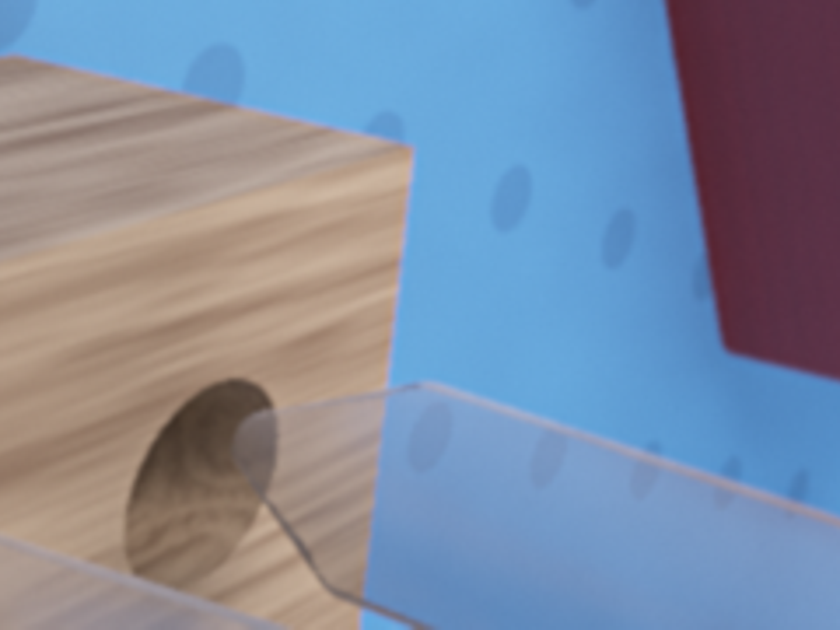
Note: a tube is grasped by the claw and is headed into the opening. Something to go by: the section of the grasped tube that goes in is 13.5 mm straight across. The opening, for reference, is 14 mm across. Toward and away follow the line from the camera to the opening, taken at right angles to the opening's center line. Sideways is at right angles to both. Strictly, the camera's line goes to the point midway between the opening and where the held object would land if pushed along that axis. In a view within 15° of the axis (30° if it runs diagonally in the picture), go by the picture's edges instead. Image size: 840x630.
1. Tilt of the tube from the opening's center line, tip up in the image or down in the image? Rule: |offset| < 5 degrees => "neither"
neither

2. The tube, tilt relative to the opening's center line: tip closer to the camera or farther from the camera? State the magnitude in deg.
farther, 6 degrees

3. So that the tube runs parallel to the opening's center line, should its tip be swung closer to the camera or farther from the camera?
closer

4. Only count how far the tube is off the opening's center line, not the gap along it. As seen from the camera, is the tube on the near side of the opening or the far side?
near

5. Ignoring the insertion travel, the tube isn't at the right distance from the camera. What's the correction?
Move it farther from the camera.

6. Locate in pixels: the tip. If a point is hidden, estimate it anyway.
[252, 439]

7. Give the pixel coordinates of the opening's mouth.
[205, 483]

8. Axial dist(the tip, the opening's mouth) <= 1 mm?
no

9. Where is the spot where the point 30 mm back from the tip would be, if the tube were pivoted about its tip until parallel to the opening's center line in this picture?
[657, 557]

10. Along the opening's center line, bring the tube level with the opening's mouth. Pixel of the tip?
[179, 417]

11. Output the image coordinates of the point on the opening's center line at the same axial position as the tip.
[276, 505]

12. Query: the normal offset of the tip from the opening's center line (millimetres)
6.3 mm
